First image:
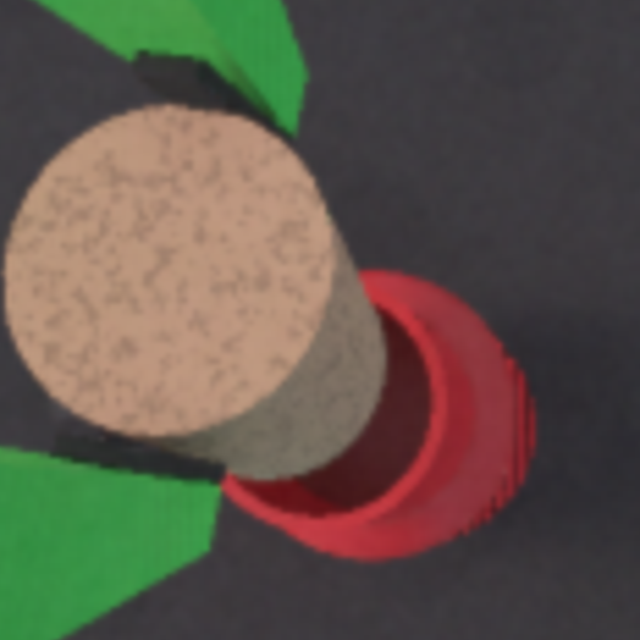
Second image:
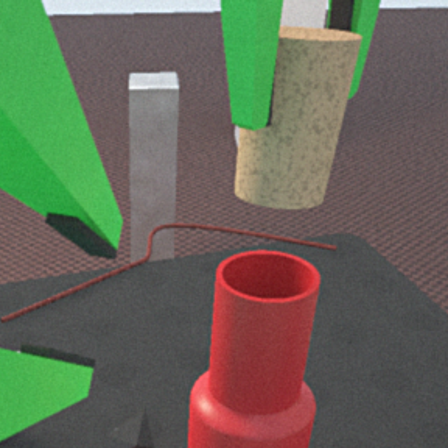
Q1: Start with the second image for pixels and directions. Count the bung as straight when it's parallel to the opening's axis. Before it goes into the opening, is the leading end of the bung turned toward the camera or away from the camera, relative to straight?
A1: toward

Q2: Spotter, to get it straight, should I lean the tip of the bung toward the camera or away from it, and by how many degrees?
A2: Away from the camera, 7°

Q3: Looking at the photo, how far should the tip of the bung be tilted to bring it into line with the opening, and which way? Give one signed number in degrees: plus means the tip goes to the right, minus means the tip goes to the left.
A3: 2°

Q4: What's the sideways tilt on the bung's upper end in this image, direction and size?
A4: Right, 2°

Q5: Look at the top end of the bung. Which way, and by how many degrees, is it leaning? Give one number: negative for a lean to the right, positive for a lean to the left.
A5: -2°

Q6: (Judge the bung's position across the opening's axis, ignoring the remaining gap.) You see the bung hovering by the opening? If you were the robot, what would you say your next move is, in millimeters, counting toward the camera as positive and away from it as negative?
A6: +3.8 mm
